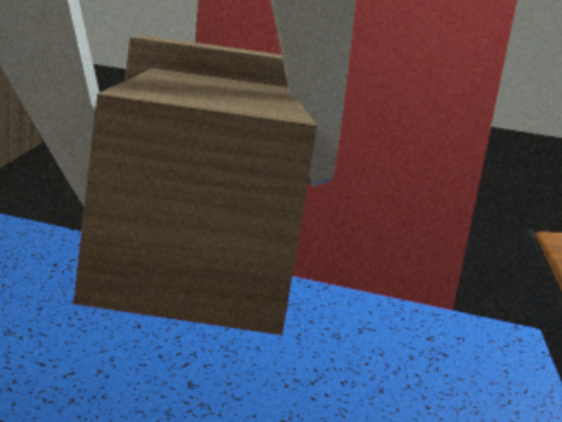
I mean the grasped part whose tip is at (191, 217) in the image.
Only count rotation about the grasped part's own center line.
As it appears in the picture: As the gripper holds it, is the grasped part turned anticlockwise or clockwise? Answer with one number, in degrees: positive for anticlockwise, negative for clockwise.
-20
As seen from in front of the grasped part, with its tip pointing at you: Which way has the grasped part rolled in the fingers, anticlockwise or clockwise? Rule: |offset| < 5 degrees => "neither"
Clockwise
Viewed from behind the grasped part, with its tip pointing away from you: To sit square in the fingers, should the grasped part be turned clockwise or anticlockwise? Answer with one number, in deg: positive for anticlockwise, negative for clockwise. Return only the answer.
-20
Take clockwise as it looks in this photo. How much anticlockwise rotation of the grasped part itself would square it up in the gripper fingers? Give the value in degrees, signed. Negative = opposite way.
20
